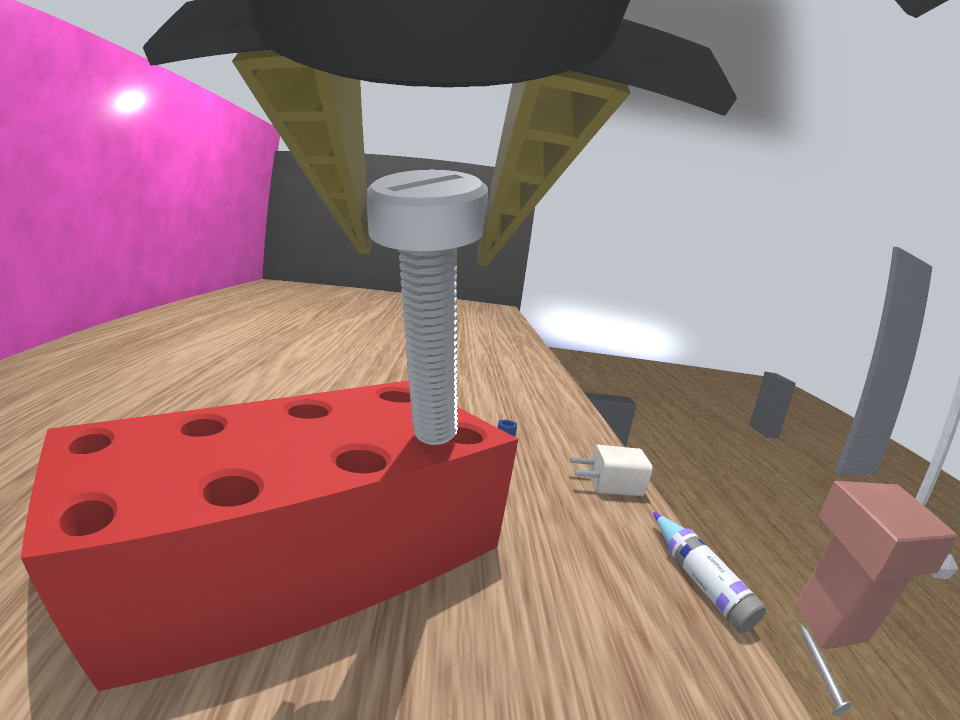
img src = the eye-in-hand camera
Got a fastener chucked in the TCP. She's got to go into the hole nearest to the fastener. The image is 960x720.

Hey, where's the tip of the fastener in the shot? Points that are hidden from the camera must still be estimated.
[435, 429]
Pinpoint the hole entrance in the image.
[461, 432]
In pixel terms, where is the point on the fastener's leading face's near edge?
[433, 444]
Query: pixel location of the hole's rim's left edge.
[440, 429]
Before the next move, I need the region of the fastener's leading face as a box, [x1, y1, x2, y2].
[415, 415, 455, 444]
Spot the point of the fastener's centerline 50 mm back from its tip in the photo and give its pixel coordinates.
[430, 337]
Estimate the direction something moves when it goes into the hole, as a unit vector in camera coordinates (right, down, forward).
[-0.13, 0.96, 0.26]
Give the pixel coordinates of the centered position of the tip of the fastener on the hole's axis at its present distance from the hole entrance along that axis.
[462, 423]
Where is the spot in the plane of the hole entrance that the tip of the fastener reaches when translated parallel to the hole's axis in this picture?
[434, 439]
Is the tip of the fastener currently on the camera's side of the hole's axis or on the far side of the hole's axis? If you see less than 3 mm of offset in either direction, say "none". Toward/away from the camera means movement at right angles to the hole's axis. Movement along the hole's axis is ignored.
Camera's side
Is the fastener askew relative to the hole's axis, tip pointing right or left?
Right
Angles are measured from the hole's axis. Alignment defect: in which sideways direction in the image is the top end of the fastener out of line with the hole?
Left
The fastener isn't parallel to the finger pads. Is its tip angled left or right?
Right
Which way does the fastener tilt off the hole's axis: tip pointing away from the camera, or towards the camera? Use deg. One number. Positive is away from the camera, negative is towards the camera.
22.7
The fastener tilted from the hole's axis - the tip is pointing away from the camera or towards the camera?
Away
